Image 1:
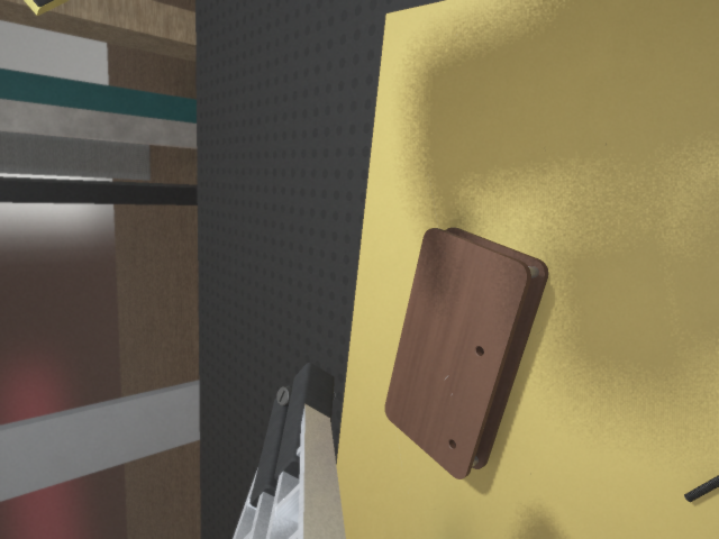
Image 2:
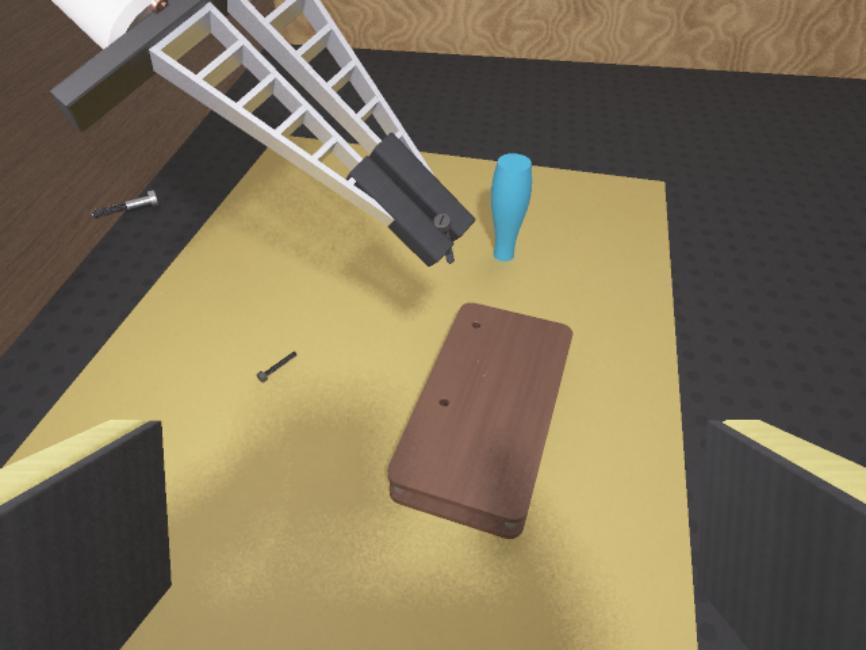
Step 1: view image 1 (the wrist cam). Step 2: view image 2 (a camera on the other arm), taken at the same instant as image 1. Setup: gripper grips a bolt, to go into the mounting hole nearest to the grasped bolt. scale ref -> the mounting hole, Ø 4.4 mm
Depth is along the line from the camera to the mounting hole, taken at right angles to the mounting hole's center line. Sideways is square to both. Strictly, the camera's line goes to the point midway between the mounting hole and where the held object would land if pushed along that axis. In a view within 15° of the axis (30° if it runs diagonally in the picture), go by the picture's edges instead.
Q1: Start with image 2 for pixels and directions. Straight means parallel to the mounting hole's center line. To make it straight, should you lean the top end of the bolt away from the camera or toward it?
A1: away
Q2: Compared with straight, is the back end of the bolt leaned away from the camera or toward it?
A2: Toward the camera
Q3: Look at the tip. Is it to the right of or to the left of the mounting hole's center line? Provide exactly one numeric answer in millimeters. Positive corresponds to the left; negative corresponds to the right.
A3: -0.8
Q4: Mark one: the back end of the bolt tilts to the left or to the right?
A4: left
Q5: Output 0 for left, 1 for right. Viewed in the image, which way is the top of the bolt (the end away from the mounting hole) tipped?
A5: 0
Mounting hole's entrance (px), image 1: (479, 351)
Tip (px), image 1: (333, 396)
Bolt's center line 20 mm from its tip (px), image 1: (290, 396)
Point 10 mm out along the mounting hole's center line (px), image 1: (465, 355)
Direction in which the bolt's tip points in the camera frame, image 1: [0.64, 0.20, 0.74]
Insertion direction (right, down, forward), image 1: [0.77, -0.07, 0.64]
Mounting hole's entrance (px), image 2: (444, 402)
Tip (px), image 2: (450, 260)
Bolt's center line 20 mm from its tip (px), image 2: (443, 226)
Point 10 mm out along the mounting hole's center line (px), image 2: (444, 388)
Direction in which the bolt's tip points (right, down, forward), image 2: [0.14, 0.45, 0.88]
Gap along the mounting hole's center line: 83.4 mm
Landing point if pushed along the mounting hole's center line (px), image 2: (446, 401)
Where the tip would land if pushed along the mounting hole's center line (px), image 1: (478, 351)
